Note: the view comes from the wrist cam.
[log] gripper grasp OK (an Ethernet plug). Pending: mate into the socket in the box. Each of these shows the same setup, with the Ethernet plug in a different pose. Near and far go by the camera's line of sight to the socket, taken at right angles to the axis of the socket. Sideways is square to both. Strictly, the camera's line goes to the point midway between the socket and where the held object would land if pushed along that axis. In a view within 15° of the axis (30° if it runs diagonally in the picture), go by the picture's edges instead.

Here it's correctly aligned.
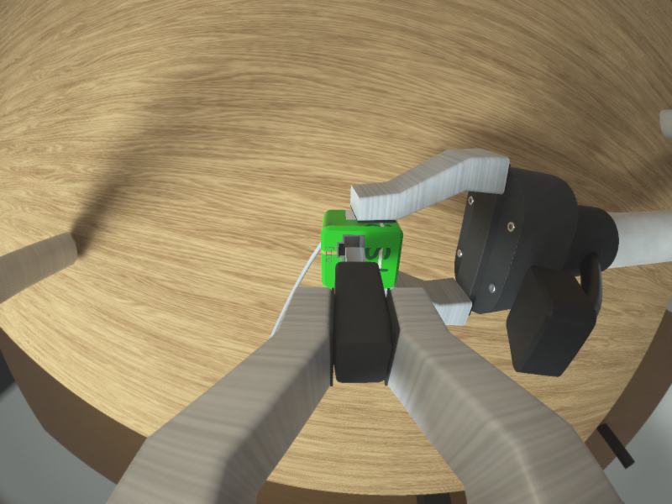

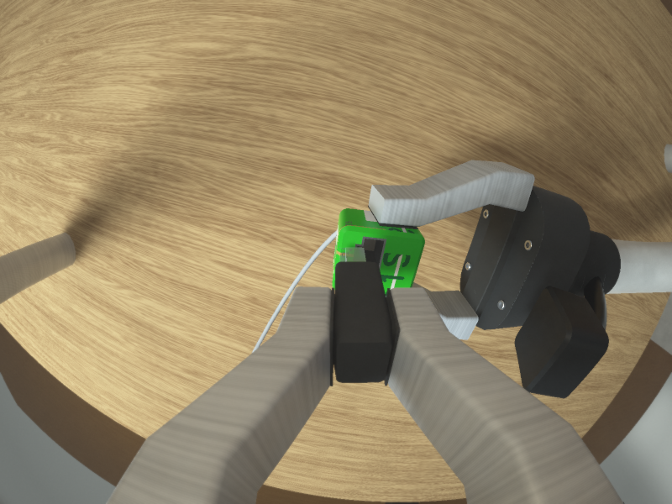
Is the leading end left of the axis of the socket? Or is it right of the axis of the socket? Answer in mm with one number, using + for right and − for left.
-6.8
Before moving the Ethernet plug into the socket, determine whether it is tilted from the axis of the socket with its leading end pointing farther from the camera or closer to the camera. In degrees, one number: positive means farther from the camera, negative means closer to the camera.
0
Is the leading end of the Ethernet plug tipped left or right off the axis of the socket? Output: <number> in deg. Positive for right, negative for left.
0
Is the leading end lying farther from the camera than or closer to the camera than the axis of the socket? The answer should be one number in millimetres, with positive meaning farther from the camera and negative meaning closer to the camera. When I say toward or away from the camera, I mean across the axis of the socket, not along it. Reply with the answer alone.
1.2
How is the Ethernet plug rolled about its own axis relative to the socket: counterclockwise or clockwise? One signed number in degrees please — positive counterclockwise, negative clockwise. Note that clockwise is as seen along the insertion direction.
6
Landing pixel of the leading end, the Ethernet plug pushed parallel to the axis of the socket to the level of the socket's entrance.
(354, 259)
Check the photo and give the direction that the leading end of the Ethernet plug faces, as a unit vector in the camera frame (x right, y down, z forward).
[0.01, -0.47, 0.88]

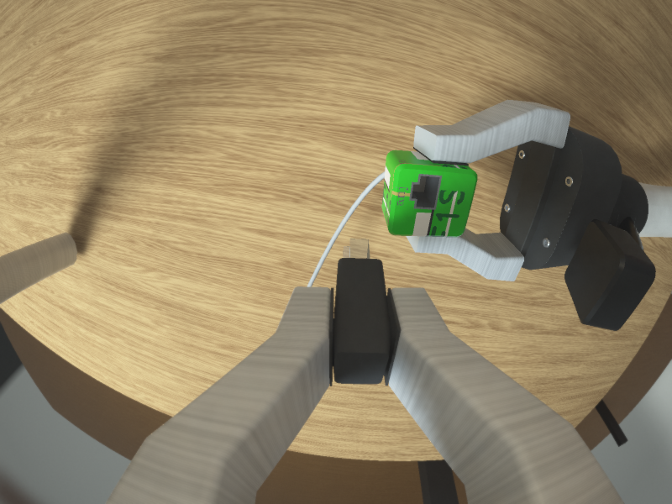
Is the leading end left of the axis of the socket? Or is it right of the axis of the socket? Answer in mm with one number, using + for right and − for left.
-31.3
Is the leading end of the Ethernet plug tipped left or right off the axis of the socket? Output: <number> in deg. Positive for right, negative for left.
2
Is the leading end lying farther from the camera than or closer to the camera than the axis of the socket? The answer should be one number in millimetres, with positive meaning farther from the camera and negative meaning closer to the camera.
9.9
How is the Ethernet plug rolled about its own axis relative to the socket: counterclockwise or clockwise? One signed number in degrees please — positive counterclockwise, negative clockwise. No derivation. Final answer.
0
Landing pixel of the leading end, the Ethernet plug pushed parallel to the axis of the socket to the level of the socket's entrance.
(357, 239)
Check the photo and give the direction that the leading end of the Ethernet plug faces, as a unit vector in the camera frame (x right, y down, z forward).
[0.05, -0.58, 0.81]

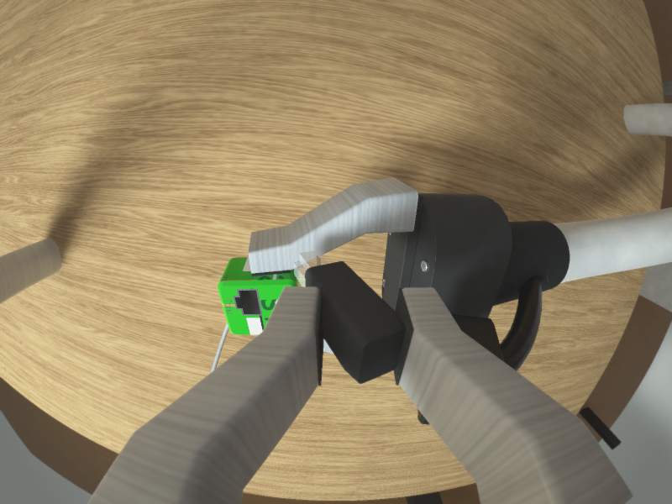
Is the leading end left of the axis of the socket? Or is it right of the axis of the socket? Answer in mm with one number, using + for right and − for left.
20.3
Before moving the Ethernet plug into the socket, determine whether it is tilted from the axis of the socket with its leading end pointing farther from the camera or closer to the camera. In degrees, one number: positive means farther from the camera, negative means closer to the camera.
5
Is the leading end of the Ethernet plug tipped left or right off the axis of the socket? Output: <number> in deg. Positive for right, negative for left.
-20
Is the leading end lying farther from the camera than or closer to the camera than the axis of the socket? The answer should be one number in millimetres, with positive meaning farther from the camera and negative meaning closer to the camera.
-22.5
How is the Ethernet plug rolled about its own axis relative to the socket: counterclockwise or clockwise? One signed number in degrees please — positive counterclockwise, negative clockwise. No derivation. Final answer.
-2
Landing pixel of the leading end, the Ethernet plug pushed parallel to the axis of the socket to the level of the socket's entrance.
(307, 263)
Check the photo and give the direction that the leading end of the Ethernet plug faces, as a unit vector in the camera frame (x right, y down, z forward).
[-0.44, -0.42, 0.79]

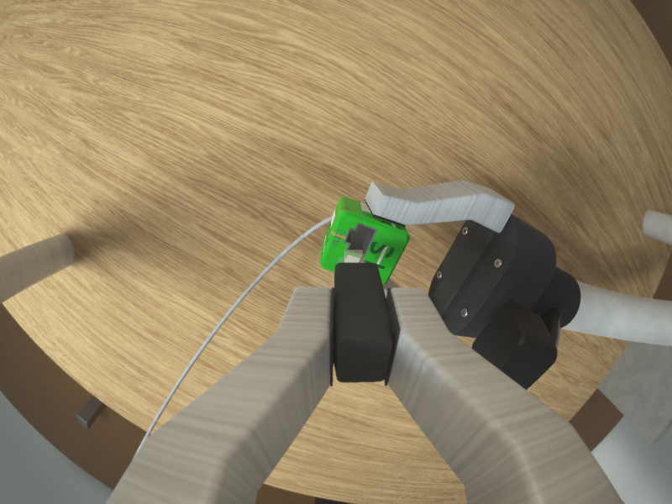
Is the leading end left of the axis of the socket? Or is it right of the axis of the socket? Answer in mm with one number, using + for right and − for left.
-4.5
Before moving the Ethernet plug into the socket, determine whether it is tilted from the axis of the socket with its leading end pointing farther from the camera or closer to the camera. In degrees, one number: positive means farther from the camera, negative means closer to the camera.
2
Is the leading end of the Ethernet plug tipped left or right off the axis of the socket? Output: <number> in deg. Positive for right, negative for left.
-1
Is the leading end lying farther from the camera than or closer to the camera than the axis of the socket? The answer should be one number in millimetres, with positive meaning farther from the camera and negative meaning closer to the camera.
1.8
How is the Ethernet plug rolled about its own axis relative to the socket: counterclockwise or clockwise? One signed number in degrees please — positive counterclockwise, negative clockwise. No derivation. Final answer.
19
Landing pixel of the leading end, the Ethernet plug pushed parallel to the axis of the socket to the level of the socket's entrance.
(351, 245)
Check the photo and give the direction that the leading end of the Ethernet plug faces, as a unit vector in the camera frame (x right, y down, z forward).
[0.00, -0.44, 0.90]

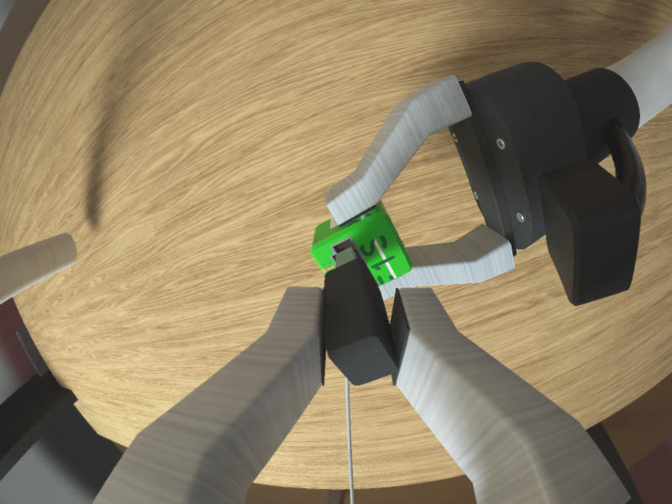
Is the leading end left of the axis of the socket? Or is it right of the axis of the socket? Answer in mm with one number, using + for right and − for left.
0.3
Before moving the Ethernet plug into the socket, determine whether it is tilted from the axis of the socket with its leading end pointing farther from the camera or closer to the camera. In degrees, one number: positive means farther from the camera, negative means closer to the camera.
1
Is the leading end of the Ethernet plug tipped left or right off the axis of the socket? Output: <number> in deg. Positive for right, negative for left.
-2
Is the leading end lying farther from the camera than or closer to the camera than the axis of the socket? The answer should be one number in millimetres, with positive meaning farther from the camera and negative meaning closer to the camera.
1.6
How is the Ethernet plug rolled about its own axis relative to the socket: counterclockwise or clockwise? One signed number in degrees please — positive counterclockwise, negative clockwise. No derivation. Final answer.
-2
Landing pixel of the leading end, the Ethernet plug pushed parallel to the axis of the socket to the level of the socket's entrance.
(350, 258)
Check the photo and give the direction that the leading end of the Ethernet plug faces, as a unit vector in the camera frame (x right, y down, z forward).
[-0.02, -0.45, 0.89]

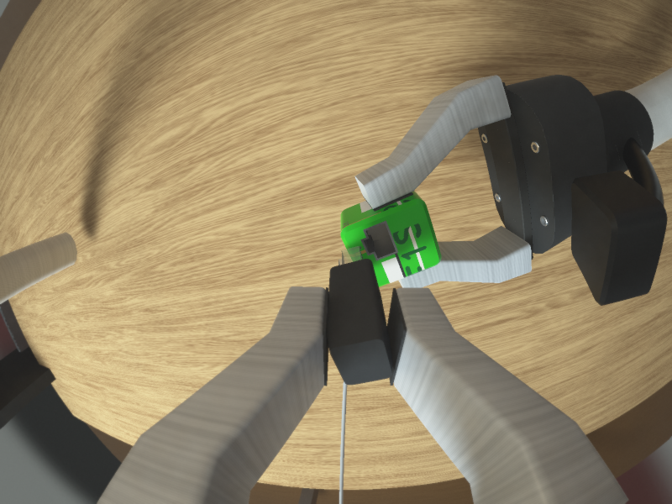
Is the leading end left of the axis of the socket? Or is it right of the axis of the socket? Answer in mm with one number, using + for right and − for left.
-11.1
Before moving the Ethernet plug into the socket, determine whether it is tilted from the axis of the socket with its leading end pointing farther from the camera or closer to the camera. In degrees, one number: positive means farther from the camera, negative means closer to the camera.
0
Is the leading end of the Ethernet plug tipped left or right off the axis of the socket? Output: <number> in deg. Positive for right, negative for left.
0
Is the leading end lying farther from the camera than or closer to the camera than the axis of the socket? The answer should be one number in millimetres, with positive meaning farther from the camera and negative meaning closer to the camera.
5.9
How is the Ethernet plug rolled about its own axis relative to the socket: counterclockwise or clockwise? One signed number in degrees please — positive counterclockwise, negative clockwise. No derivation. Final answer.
-8
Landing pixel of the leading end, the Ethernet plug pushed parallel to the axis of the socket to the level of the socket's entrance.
(354, 260)
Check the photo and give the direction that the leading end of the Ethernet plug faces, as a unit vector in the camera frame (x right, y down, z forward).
[0.01, -0.47, 0.88]

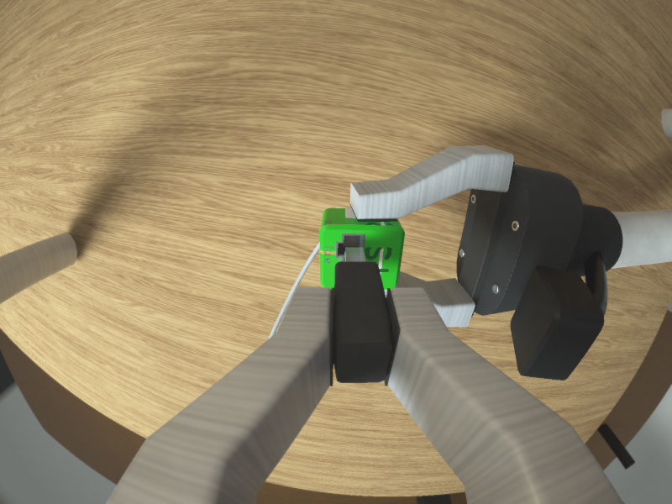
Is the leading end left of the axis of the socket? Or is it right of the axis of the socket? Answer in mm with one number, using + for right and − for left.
-0.1
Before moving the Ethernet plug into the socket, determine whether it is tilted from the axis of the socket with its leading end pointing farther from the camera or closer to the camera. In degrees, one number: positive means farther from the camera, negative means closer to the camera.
0
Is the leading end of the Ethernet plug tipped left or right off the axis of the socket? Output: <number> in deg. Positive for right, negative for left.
0
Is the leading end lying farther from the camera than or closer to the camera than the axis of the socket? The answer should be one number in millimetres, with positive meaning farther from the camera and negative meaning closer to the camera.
1.9
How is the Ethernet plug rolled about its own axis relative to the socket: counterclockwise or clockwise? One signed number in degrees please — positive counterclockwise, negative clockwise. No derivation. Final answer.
0
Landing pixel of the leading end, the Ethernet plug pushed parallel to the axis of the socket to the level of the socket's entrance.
(352, 254)
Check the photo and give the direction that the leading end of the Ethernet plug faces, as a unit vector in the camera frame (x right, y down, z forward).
[0.01, -0.47, 0.88]
